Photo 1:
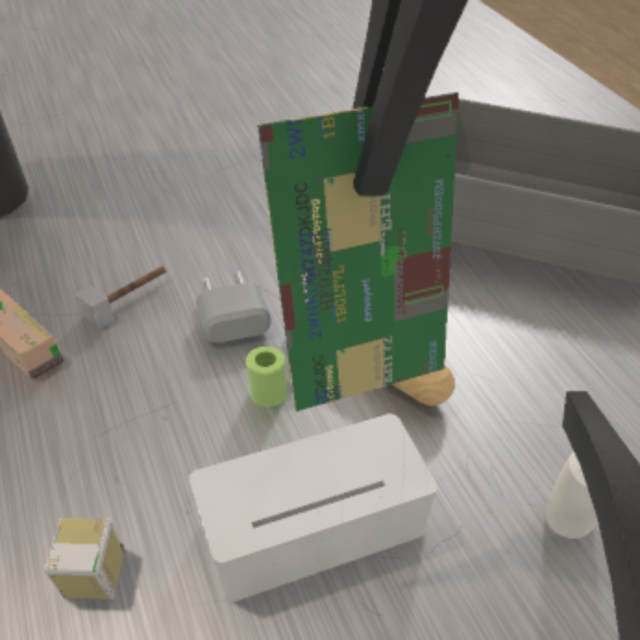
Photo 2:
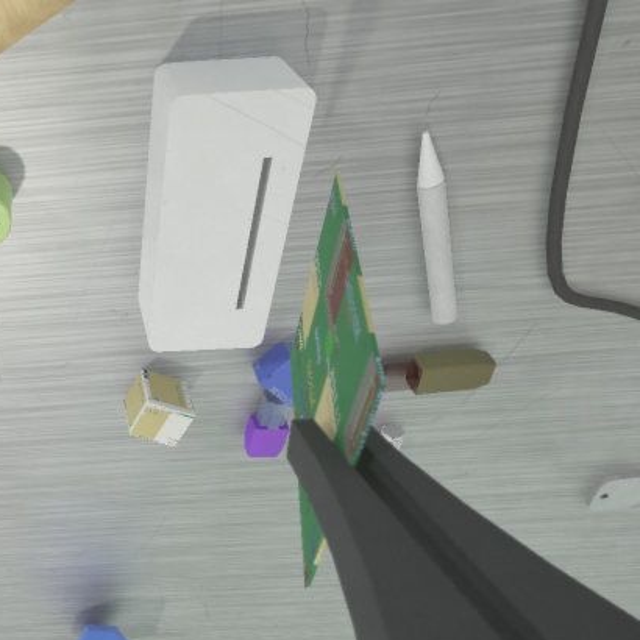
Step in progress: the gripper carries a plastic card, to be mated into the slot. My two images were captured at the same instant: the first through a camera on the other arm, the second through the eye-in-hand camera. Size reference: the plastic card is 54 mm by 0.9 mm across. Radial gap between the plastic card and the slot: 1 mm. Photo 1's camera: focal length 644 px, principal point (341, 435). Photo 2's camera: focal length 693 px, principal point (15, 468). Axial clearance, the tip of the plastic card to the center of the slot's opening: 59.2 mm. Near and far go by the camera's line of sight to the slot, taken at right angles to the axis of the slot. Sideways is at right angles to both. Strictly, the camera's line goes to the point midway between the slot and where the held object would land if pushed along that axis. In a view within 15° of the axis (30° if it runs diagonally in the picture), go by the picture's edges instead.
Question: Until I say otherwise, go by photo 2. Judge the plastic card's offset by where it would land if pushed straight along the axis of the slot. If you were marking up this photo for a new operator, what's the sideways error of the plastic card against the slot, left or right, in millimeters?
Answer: Right, 10 mm
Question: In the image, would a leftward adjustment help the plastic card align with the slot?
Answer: Yes
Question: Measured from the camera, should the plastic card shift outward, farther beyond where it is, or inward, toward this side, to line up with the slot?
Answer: Outward
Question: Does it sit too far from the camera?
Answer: No.
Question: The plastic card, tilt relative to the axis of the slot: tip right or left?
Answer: right
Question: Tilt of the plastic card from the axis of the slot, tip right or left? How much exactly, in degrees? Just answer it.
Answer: right, 10.9°
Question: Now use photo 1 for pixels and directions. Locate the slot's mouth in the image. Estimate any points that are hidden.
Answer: (320, 503)
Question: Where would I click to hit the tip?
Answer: (372, 389)
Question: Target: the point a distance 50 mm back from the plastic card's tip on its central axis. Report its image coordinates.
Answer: (367, 246)
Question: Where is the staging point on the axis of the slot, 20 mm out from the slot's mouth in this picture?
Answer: (320, 475)
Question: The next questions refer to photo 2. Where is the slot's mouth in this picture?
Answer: (252, 239)
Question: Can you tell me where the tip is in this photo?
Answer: (312, 273)
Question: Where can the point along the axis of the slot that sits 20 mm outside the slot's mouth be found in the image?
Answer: (267, 267)
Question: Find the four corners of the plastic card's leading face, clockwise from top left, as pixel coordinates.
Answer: (334, 178), (338, 178), (294, 352), (291, 352)
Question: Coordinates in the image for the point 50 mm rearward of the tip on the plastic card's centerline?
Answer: (325, 384)
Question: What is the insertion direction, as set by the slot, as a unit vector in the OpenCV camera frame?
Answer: [0.01, -0.69, 0.72]
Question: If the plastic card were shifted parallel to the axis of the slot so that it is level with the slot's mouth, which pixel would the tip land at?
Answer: (258, 185)
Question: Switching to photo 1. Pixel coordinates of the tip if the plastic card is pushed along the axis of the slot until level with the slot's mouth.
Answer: (362, 487)
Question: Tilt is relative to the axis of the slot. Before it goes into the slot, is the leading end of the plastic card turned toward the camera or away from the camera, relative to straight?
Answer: toward
